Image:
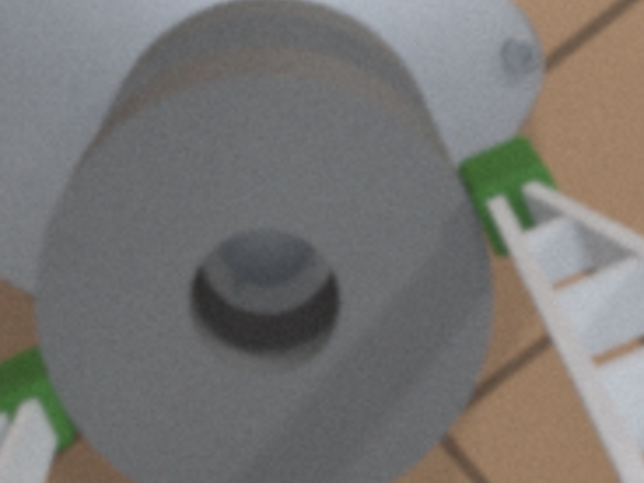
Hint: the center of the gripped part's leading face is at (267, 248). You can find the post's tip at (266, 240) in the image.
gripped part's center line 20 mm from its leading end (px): (264, 302)
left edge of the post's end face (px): (218, 240)
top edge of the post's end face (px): (266, 193)
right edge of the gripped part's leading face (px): (471, 247)
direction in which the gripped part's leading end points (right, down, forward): [-0.02, -0.16, 0.99]

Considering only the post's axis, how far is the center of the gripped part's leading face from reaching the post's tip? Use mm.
Hard to tell from nearly end-on: about 0 to 8 mm. A look from the side would help.
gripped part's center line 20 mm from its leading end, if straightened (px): (264, 302)
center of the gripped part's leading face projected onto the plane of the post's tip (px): (267, 240)

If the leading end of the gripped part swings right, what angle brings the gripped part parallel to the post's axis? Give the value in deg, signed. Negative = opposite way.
0

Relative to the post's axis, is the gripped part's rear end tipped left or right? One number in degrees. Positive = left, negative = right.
0
